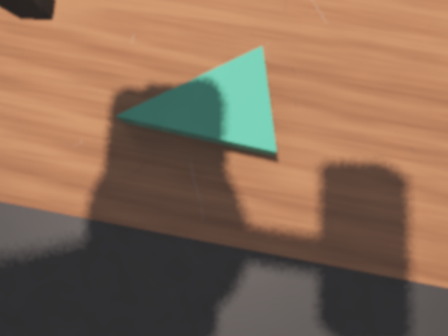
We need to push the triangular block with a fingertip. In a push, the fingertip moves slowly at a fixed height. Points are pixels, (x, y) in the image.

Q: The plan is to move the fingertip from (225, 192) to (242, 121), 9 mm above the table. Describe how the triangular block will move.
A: It slides, and turns counterclockwise by about 25° (seen from above).
